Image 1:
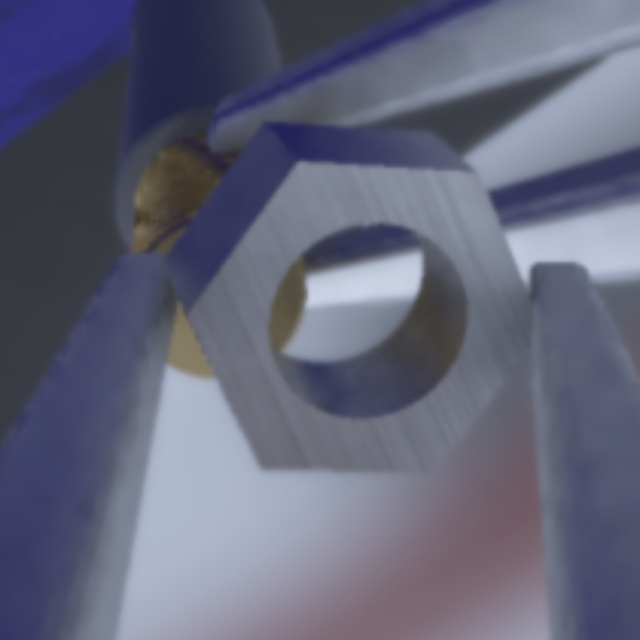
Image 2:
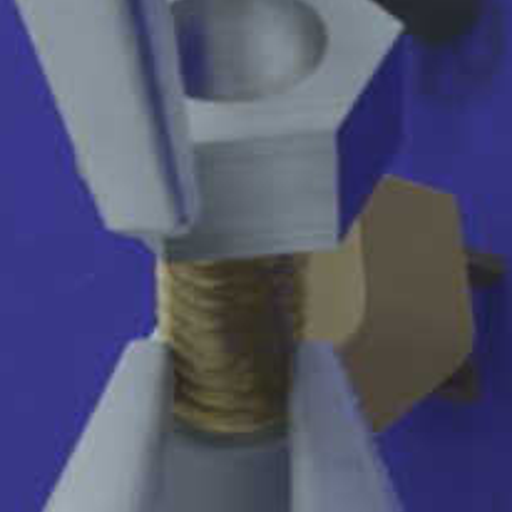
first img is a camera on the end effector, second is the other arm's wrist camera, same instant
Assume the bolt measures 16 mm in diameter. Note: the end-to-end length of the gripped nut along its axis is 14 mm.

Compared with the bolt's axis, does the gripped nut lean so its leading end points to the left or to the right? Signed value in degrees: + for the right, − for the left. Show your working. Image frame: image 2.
Leading end at [240, 160]
10 mm back along its center line: [234, 74]
If it were straight, that would be at [241, 64]
The difference has a component of 7.1 px to the left
At about 11.47 px/mm, that's 7.1 / 11.47 = 0.6 mm
Its back end leans asin(0.6 / 10) = 3° that way, so its leading end points to the right
=> +3
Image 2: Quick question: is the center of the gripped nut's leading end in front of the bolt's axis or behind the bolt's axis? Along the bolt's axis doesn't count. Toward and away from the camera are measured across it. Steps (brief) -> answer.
Image 2: leading end at [240, 160], bolt at [234, 142]
Image 1: leading end at [330, 270], bolt at [218, 299]
Let g be the gap along the axis, d the offset away from image 2's camera, and s the offset to the right in image 2
s ≈ 0.6 mm
In image 2 it looks -1.6 mm out along the axis: 0.85 g + 0.53 d = -1.6
In image 1 it looks 9.7 mm across the axis (right is positive): -0.96 d - 0.28 s = 9.7
Solving: g = 4.5 mm, d = -10.3 mm
=> in front
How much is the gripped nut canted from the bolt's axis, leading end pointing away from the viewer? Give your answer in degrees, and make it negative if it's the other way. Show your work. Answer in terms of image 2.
If it were straight, the gripped nut would be seen about 57° from end-on
It's seen about 49° from end-on
Its back end leans 57 - 49 = 8° toward the viewer, so its leading end points away from the viewer
=> +8
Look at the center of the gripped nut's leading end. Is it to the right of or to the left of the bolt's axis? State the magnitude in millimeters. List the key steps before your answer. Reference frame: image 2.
Leading end at [240, 160], bolt at [234, 142]
Gap along the axis ≈ 4.5 mm
Pushed straight on, it lands at [240, 201]
Its miss has a component of 6.2 px to the right
Scale that way ≈ 10.58 px/mm
Offset = 6.2 / 10.58 = 0.6 mm
=> right, 0.6 mm
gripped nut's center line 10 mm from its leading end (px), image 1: [358, 307]
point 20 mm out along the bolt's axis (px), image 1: [223, 378]
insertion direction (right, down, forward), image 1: [-0.08, -0.23, 0.97]
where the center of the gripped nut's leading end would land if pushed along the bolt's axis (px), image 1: [326, 255]
